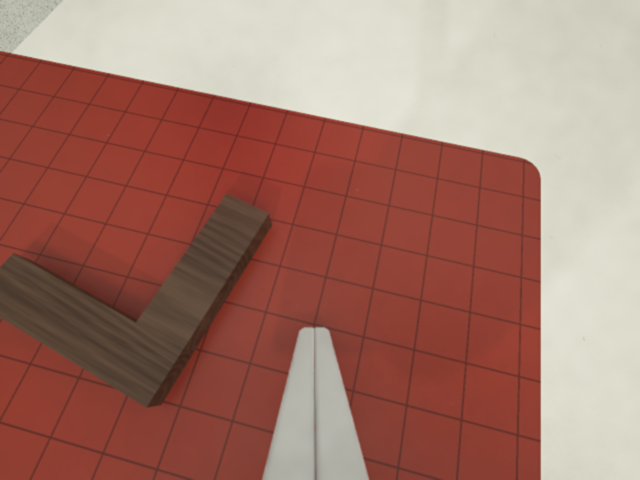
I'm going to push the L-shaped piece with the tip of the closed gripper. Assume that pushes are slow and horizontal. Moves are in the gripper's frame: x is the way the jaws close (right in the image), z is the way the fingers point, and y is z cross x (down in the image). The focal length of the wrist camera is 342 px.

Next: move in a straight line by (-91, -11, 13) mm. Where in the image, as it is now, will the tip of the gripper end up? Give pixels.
(128, 296)

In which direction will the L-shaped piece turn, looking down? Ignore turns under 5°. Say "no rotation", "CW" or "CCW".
no rotation
